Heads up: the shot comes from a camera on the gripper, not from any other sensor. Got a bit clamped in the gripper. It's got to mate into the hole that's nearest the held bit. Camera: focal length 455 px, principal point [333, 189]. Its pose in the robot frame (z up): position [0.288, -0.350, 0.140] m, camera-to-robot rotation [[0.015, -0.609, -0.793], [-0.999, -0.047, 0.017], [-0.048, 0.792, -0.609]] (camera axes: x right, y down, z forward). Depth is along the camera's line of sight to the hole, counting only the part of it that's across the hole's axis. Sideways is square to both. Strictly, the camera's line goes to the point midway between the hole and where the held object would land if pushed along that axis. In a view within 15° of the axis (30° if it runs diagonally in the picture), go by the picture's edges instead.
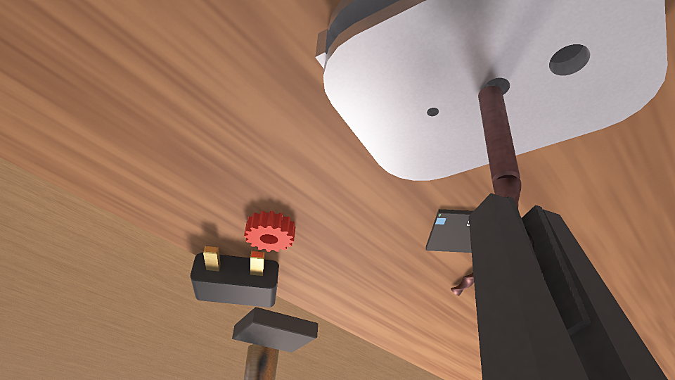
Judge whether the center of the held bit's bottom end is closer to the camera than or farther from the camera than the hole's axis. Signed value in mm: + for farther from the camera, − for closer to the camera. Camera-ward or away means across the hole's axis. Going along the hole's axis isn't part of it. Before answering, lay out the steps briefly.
Leading end at [489, 92], hole at [496, 87]
Gap along the axis ≈ 0.3 mm
Pushed straight in, it lands at [489, 92]
Its miss has a component of 2.1 px farther from the camera
Scale that way ≈ 2.9 px/mm
Offset = 2.1 / 2.9 = 0.7 mm
So: 0.7
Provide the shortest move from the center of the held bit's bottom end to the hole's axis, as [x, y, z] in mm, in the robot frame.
[1.5, -1.3, 0.0]
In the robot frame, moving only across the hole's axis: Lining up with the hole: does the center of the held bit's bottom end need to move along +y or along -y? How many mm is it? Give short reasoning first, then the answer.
Move right ≈ 1.9 mm, along [0.44, -0.90, 0.00]
Move farther from the camera ≈ -0.7 mm, along [-0.90, -0.44, 0.00]
y: 1.9 × -0.9 + -0.7 × -0.44 = -1.4 mm
So: 1.4 mm -y
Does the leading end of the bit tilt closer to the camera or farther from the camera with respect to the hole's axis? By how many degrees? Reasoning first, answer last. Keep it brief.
If it were straight, the bit would be seen about 43° from end-on
It's seen about 44° from end-on
Its rear end leans 44 - 43 = 1° farther from the camera, so its leading end points closer to the camera
So: 1° closer
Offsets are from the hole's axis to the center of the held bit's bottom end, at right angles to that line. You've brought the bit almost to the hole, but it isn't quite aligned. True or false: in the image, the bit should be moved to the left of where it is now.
False
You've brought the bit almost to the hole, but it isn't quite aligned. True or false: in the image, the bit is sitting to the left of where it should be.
True
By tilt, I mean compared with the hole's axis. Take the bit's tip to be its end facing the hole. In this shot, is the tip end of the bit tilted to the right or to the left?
It's tilted to the right.
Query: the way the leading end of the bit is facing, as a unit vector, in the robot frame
[0.04, -0.02, -1.00]
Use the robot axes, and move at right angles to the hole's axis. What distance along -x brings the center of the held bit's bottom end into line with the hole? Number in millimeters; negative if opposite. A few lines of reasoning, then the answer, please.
Move right ≈ 1.9 mm, along [0.44, -0.90, 0.00]
Move farther from the camera ≈ -0.7 mm, along [-0.90, -0.44, 0.00]
x: 1.9 × 0.44 + -0.7 × -0.9 = 1.5 mm
So: -1.5
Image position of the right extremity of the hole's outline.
[509, 84]
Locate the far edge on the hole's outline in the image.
[498, 96]
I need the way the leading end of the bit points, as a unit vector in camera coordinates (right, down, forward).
[0.07, -0.82, 0.57]
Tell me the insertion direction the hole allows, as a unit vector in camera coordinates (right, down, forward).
[0.05, -0.79, 0.61]
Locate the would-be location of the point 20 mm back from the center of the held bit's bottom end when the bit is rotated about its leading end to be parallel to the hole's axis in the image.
[503, 150]
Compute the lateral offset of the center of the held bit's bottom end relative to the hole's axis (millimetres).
2.0
